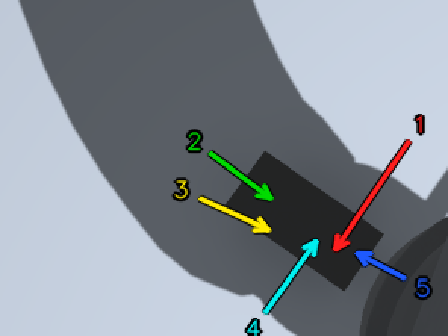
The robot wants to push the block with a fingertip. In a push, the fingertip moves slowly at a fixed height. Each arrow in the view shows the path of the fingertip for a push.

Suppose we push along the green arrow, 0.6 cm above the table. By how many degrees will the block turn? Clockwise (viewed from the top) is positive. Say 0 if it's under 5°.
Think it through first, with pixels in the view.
The push goes from [210, 153] to [270, 197].
In the view, it goes mostly right.
The center of mass is at [307, 224].
The push's line passes through the center of mass.
Pushing right, through the center of mass, slides it with almost no turn.
Answer: 0
